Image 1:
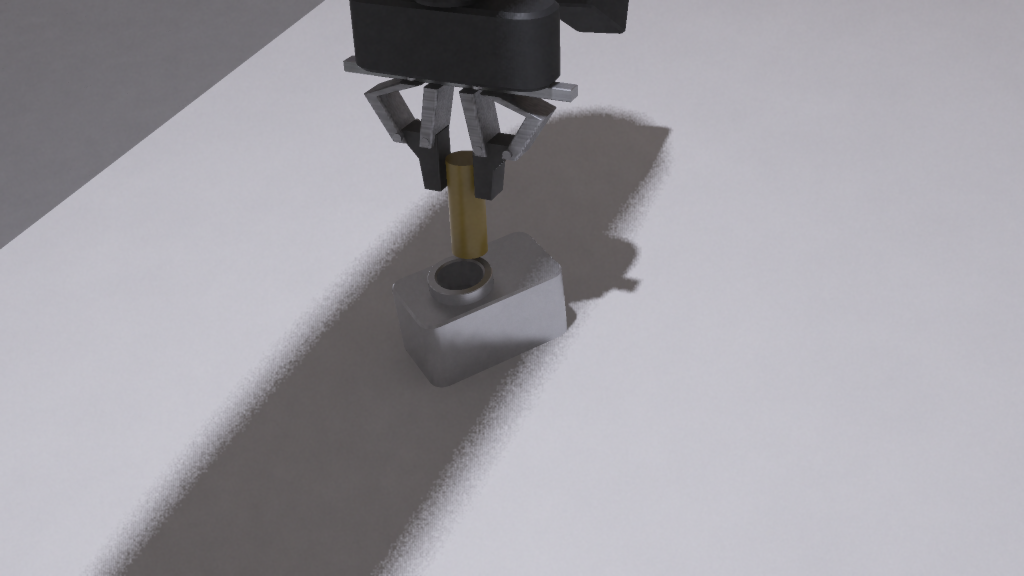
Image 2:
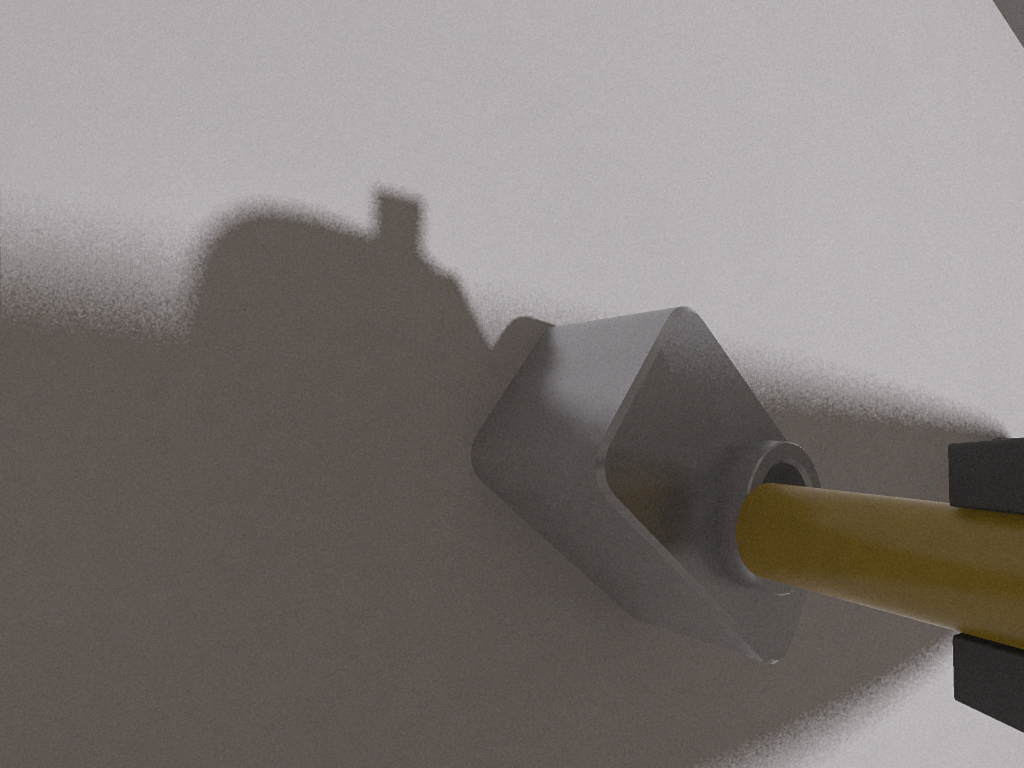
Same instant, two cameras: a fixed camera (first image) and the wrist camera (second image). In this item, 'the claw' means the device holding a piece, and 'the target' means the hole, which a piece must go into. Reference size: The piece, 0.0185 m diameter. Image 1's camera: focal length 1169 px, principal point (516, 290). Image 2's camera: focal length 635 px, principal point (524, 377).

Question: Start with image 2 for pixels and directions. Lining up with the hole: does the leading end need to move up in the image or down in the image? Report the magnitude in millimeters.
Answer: Up, 3 mm

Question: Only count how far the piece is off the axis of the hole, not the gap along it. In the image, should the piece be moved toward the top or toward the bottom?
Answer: Top

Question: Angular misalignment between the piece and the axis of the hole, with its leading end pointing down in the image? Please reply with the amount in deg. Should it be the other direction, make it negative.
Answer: -1.6

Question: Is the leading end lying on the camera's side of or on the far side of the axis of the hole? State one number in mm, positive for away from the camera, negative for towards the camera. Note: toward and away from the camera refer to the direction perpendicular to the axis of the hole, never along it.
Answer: -14

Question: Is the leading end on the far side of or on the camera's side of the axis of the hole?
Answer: Camera's side

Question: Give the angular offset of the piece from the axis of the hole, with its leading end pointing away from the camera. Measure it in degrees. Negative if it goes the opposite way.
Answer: 9.4

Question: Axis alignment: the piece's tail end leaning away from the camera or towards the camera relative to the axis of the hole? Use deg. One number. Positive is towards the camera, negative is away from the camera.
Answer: 9.4
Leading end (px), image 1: (469, 250)
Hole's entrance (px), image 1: (459, 274)
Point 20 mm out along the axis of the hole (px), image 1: (454, 242)
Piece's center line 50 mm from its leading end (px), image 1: (464, 160)
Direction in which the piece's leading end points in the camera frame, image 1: [0.03, 0.86, 0.51]
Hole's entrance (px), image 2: (787, 517)
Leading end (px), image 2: (768, 530)
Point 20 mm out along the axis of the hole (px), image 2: (886, 530)
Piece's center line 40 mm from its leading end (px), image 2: (1000, 574)
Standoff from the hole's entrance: 4 mm
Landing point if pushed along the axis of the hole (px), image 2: (750, 527)
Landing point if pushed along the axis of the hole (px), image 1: (470, 256)
